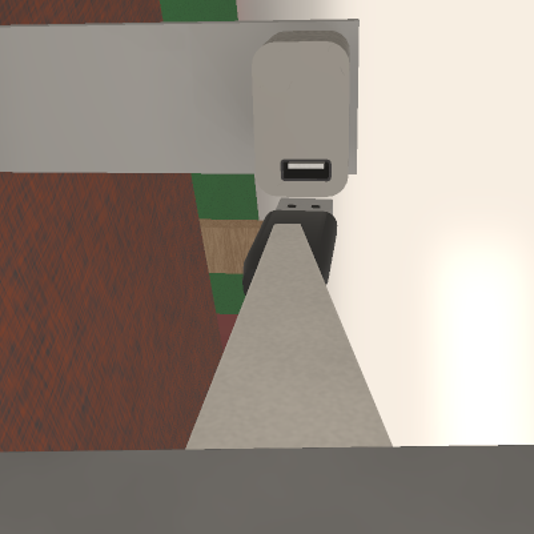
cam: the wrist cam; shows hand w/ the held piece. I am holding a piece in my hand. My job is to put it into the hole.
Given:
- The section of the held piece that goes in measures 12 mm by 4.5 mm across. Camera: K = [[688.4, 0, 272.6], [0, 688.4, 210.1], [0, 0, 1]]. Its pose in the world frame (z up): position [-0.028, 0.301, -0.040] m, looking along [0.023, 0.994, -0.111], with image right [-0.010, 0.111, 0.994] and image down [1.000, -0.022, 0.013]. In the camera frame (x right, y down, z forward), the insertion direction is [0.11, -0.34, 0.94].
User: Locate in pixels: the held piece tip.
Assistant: (306, 207)

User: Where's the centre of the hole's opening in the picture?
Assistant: (305, 170)

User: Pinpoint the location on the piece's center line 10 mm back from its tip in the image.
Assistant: (301, 222)

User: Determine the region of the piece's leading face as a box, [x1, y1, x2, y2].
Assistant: [280, 197, 333, 217]

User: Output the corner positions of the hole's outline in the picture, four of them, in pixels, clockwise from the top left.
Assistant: (283, 161), (328, 161), (328, 178), (283, 178)

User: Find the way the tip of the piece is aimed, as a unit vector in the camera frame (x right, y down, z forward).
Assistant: [0.15, -0.33, 0.93]

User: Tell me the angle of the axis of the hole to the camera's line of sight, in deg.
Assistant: 16.7°

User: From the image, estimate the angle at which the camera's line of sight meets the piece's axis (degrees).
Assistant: 20.3°

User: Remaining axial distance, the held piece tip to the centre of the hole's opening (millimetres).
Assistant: 30.4 mm

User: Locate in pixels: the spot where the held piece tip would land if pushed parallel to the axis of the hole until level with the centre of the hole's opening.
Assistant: (313, 170)

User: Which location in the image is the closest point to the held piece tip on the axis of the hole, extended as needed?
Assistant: (297, 207)

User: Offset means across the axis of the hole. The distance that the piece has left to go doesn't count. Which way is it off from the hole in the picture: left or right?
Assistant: Right

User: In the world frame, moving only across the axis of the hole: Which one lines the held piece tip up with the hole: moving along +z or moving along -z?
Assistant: -z

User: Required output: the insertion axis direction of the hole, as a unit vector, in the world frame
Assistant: [-0.32, 0.95, 0.00]

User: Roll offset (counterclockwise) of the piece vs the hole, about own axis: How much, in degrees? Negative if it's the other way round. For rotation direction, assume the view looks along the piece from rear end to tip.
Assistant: 0.0

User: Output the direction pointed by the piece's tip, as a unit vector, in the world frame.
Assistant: [-0.31, 0.95, 0.04]

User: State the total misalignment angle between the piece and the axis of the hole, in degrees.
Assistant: 2.6°
